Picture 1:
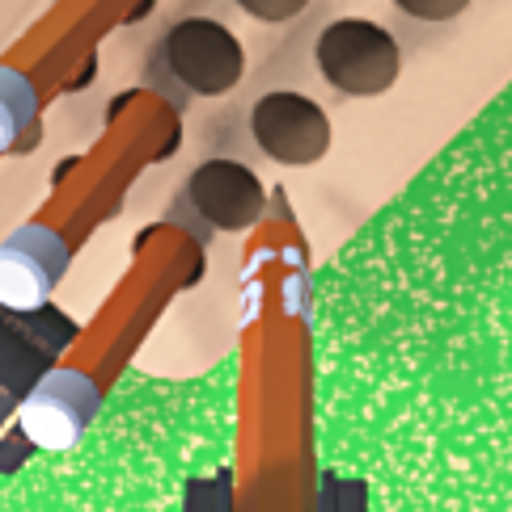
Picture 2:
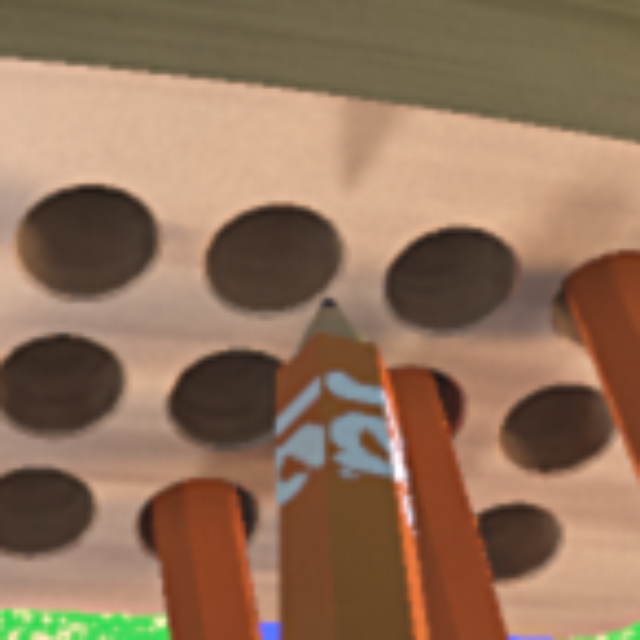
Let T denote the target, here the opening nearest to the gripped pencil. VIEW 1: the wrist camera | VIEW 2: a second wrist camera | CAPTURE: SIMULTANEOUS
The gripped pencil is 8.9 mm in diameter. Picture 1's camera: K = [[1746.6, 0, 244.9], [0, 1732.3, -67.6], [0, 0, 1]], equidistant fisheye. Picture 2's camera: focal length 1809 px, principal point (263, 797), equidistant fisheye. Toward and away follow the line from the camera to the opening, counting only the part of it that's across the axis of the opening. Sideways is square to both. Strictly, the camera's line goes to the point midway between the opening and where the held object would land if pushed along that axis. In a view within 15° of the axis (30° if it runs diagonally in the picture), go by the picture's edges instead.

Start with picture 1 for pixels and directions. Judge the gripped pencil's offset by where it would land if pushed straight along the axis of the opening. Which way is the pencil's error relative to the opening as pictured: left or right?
Right

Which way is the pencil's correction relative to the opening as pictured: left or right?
Left

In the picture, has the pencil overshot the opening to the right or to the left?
It has overshot to the right.

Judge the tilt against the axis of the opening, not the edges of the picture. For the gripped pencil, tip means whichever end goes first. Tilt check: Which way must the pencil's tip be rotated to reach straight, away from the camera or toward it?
The tip must be rotated 9° toward the camera.

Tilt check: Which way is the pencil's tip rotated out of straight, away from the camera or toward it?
The tip is rotated 9° away from the camera.

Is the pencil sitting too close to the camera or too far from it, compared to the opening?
Too far

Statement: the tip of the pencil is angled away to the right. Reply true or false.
false
